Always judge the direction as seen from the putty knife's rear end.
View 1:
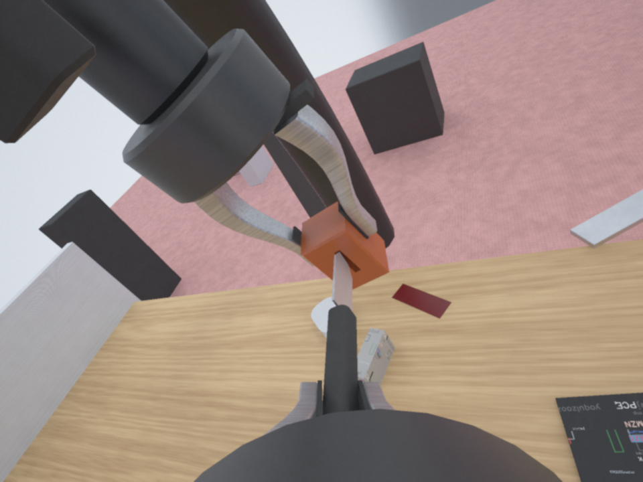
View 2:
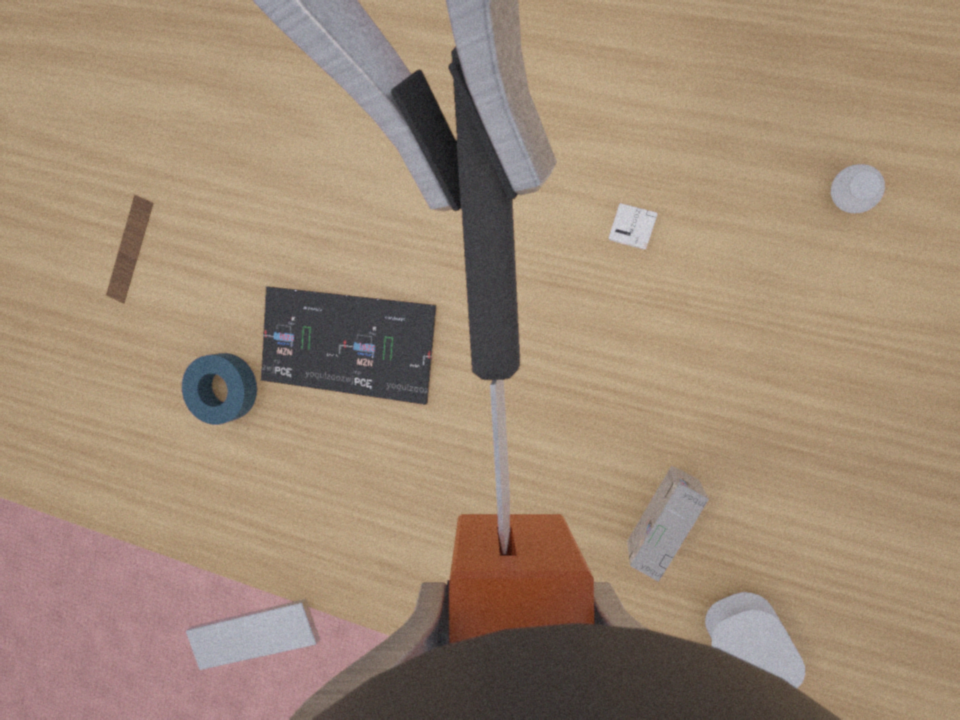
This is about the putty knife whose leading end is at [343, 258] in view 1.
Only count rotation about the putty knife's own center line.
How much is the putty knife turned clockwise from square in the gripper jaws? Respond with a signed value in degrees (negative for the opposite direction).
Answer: -31
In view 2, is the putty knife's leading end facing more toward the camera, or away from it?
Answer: Away
